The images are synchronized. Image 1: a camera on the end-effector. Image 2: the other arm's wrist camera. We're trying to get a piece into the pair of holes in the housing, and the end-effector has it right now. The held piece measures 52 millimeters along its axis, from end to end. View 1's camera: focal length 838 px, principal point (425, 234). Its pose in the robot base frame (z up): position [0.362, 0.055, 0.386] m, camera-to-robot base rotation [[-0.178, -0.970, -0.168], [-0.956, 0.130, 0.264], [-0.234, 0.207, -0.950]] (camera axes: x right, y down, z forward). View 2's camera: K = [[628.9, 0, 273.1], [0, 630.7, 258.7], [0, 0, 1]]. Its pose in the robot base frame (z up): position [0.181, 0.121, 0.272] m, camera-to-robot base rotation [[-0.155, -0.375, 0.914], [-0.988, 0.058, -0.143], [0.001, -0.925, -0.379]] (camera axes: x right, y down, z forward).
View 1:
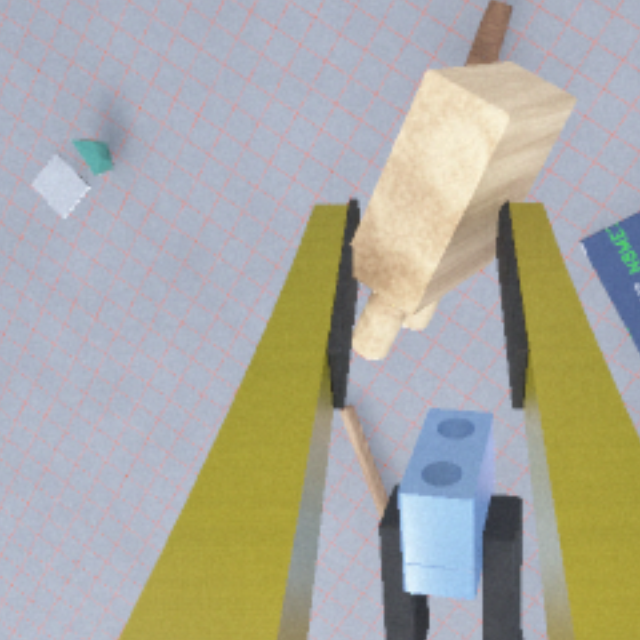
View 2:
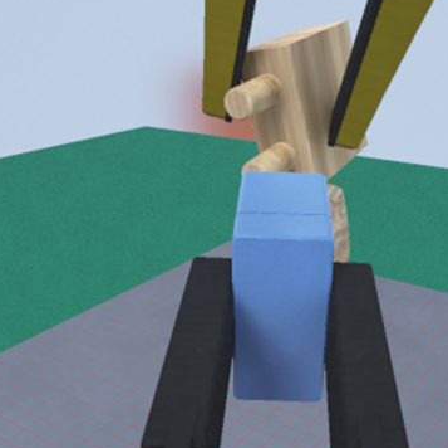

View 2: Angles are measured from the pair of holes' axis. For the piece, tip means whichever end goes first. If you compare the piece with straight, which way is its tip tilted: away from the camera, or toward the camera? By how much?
Away from the camera, 2 degrees

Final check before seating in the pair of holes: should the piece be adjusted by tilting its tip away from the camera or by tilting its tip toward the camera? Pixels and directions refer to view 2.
It should be adjusted by tilting its tip 2° toward the camera.

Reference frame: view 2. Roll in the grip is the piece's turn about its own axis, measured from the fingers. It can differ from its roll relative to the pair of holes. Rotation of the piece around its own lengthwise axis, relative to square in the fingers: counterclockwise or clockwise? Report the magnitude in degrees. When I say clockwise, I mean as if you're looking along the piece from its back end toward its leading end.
clockwise, 28°

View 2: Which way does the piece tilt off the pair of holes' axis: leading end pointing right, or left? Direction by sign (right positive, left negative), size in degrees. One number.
-26

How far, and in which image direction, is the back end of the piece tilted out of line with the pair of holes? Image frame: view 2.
26° to the right

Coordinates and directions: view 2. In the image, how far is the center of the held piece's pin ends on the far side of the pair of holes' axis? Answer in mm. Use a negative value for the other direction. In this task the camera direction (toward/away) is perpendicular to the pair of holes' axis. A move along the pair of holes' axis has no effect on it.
-9.4

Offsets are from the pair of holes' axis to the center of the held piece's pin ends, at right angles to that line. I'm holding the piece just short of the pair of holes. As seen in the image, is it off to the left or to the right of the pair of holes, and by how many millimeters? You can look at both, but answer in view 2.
To the left, 9.0 mm

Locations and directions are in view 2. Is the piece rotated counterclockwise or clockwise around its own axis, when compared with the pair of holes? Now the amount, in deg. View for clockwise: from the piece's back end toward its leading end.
clockwise, 15°

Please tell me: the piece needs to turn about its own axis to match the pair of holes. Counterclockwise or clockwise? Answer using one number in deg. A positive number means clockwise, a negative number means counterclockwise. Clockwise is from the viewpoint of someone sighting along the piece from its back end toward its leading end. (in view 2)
-15

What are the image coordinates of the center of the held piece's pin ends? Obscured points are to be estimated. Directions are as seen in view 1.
(389, 333)

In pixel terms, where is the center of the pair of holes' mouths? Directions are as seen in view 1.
(449, 450)

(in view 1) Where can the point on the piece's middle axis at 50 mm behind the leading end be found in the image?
(506, 93)

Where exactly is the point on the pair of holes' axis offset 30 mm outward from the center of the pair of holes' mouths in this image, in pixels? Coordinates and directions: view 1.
(444, 318)

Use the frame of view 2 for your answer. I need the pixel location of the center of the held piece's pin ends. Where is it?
(245, 142)

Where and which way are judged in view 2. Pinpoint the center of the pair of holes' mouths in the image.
(281, 250)

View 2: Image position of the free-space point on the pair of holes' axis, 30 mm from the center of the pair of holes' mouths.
(282, 186)

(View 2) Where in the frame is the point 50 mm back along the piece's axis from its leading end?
(332, 89)

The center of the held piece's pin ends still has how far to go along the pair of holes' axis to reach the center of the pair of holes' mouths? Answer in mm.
31.1 mm

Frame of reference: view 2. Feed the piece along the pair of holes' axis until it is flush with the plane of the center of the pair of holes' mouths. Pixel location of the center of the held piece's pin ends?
(236, 200)

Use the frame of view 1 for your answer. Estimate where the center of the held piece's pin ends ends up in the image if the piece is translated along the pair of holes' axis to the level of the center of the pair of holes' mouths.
(398, 475)

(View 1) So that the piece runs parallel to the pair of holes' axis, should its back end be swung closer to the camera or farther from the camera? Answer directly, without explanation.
farther

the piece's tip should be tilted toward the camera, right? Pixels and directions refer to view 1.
yes
